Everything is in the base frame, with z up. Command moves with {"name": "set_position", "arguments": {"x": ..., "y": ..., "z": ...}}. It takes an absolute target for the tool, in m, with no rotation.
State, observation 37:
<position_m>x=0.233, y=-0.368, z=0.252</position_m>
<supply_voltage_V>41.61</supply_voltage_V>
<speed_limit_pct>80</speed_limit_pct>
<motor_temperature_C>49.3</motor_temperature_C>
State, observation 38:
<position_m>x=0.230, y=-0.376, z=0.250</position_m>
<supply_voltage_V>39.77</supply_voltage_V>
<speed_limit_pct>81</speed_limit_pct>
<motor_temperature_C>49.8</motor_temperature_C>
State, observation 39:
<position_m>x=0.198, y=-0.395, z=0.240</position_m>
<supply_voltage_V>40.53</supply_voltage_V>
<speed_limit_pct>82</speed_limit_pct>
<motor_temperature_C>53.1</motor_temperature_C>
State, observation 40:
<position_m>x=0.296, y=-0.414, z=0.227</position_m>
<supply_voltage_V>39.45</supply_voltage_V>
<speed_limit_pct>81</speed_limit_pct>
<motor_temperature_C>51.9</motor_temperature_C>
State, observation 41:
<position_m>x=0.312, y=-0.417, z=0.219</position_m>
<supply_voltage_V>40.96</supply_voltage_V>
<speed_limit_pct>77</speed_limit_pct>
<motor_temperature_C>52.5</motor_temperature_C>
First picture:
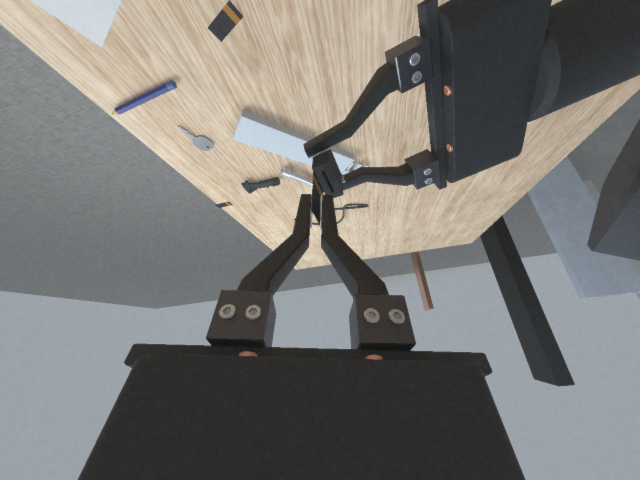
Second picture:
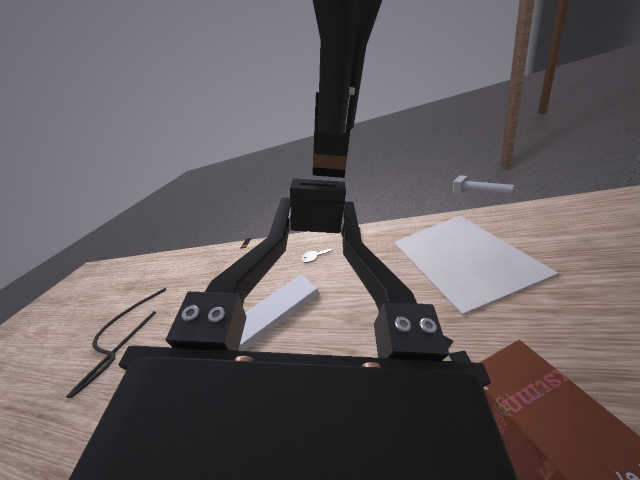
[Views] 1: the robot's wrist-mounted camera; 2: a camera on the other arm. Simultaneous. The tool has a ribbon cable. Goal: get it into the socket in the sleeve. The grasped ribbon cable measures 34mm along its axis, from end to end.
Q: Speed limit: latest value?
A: 77%

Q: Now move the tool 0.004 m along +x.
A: {"name": "set_position", "arguments": {"x": 0.316, "y": -0.417, "z": 0.219}}
